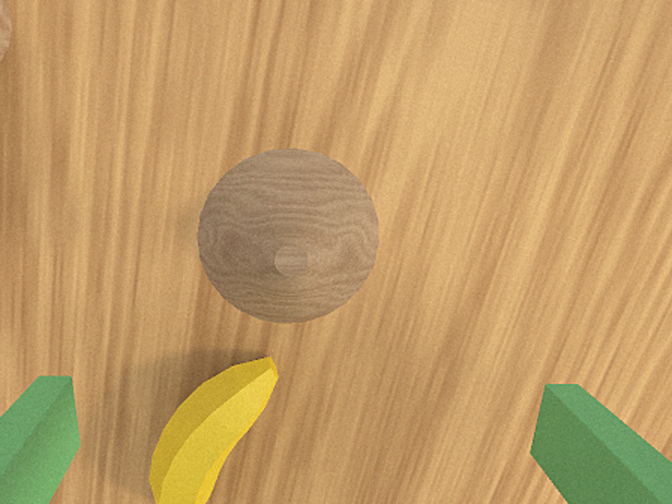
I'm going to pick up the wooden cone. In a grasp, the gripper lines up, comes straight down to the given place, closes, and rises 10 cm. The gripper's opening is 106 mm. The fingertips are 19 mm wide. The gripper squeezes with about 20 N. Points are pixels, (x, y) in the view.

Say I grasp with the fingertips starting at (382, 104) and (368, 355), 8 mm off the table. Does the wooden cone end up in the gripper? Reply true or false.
false
